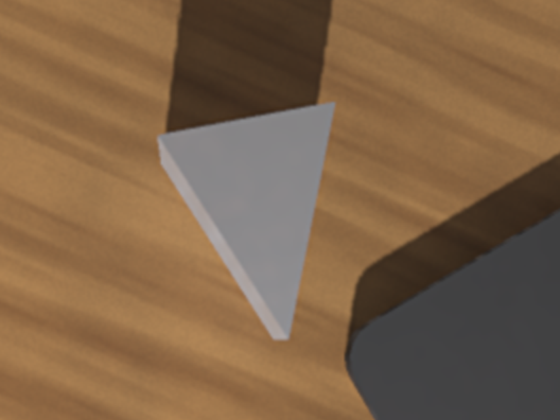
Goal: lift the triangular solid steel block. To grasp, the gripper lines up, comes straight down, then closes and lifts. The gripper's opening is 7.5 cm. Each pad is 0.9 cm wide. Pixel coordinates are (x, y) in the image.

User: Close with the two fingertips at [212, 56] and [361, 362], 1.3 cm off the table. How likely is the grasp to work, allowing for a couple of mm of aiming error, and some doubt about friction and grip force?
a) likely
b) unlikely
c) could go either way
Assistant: c
